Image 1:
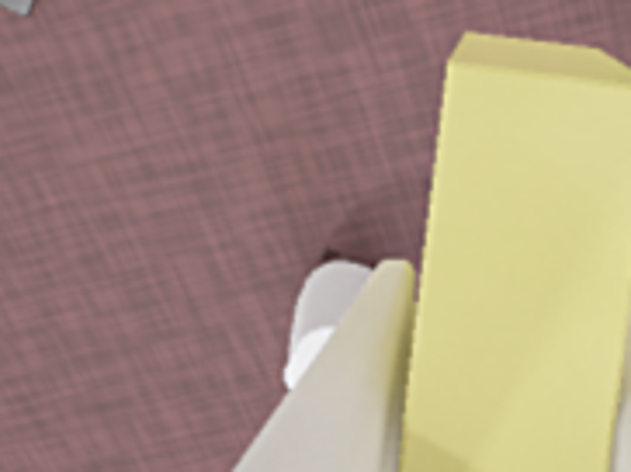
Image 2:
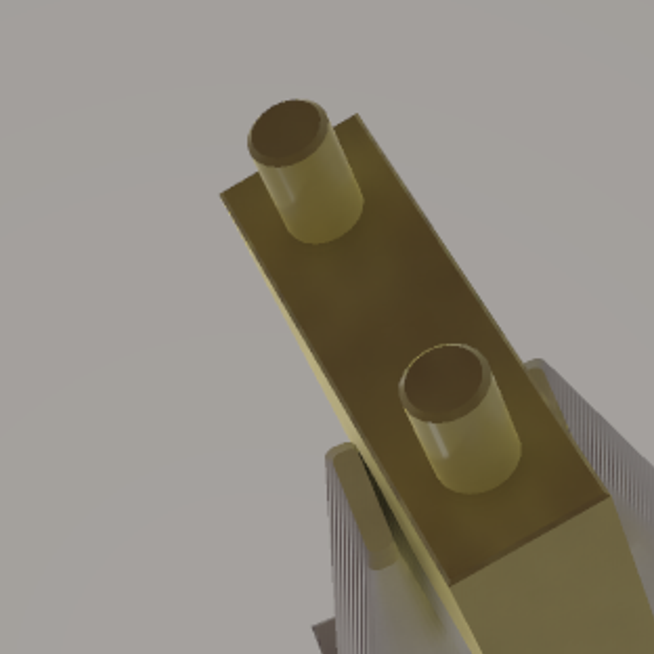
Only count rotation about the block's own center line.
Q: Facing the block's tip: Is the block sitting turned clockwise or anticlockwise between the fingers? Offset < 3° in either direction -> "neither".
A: Anticlockwise

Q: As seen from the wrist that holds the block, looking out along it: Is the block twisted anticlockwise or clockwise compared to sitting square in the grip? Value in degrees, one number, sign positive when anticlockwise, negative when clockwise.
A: -7.2
